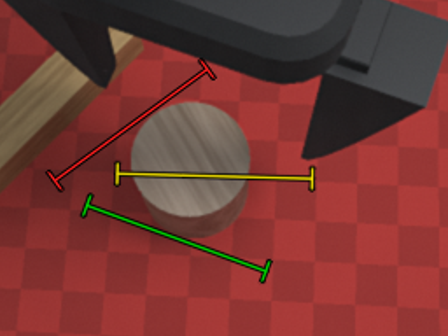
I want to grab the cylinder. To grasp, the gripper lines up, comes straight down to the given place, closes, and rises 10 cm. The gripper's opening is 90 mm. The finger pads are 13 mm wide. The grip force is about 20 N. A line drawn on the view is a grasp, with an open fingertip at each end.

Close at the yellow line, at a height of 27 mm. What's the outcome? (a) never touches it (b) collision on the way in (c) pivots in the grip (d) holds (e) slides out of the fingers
d
